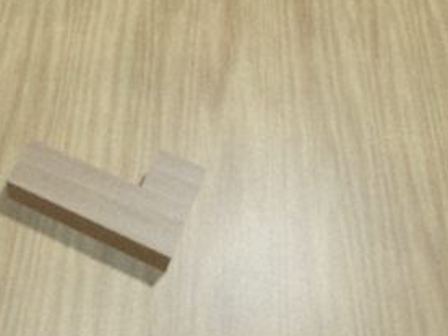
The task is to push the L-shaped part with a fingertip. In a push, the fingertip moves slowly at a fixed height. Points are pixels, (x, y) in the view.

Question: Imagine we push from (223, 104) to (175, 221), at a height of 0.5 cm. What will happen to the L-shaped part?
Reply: It slides, and turns clockwise by about 25° (seen from above).
